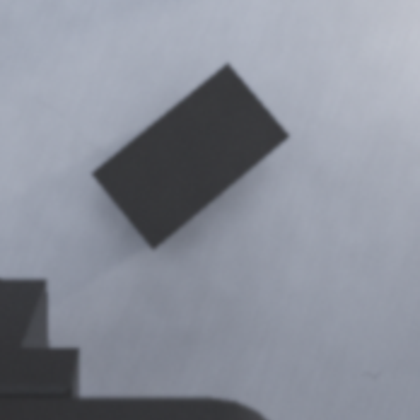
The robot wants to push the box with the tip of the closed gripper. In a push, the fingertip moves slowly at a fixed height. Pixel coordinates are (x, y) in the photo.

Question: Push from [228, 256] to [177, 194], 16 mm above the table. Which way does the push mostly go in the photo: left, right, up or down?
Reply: up

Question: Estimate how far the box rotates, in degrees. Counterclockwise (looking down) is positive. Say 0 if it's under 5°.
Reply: -33
